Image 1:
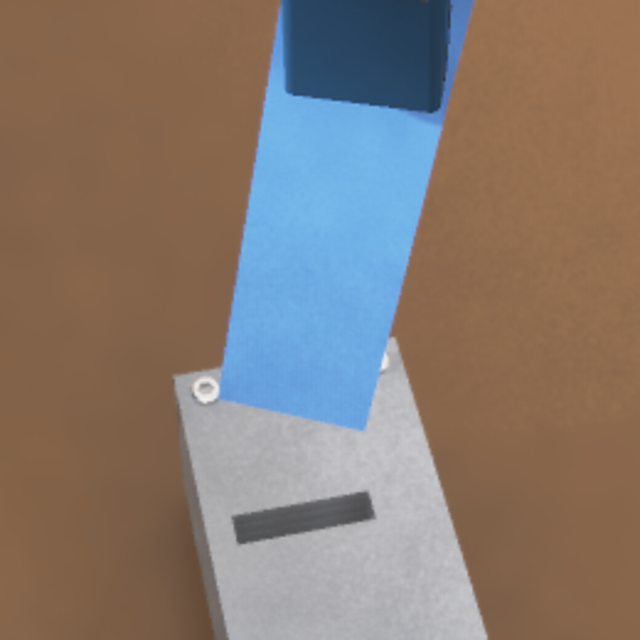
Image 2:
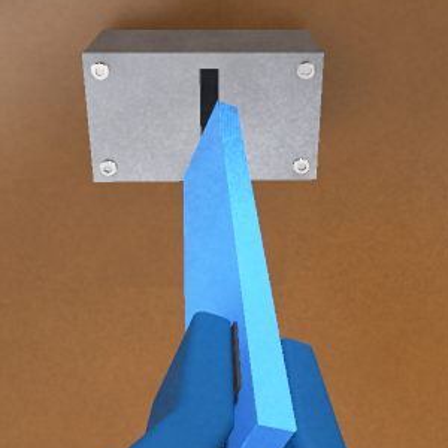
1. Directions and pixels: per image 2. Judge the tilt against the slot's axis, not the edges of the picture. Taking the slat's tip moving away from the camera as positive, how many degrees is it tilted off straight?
-9°
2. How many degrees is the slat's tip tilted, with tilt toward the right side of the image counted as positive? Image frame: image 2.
-3°
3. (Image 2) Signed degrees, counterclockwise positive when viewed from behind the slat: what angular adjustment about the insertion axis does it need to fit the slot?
+22
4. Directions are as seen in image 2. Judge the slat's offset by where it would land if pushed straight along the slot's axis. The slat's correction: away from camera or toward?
Away from the camera.
